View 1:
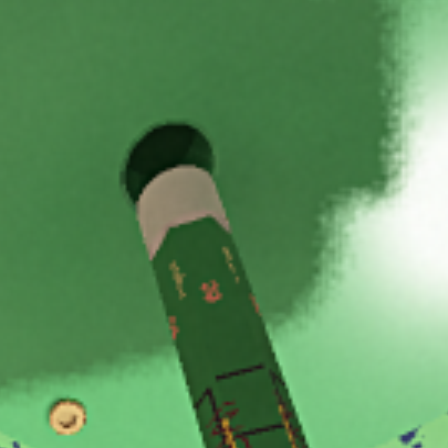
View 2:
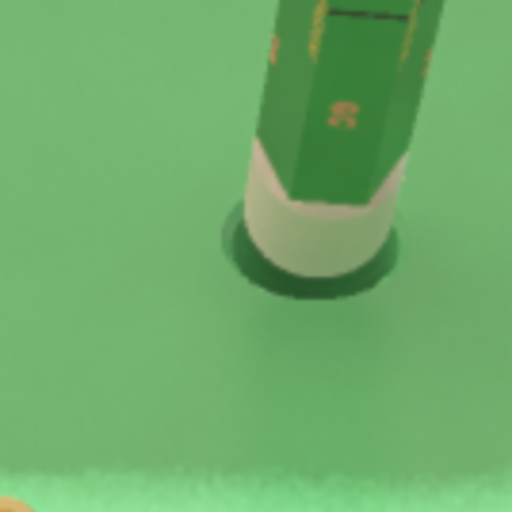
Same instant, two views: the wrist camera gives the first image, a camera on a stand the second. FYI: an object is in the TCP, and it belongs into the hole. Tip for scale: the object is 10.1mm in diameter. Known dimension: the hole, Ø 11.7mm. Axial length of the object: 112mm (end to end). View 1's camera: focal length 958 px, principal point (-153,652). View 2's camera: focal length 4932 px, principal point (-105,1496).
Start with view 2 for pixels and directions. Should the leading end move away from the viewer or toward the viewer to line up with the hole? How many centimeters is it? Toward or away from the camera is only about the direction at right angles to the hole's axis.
away, 0.26 cm

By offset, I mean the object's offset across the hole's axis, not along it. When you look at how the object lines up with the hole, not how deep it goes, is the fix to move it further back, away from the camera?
Yes

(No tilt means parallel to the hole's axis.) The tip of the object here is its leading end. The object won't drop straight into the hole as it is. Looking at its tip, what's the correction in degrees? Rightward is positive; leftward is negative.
+4°

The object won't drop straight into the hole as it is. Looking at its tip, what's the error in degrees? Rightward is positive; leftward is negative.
-4°

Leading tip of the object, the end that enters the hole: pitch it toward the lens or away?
Toward the lens

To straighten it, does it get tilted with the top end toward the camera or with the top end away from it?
Top away
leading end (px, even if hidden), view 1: (174,196)
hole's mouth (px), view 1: (169,171)
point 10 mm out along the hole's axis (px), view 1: (174,185)
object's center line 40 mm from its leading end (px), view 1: (244,412)
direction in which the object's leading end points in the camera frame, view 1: [-0.03, -0.86, 0.51]
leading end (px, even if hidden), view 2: (317,214)
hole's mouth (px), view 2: (315,237)
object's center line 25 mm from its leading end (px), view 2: (352,45)
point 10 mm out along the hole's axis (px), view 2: (320,121)
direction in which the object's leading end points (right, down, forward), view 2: [0.00, 0.17, 0.99]
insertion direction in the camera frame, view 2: [0.04, 0.59, 0.81]
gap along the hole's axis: 0.42 cm
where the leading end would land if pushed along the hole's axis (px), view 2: (315,262)
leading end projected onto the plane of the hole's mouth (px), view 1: (172,190)
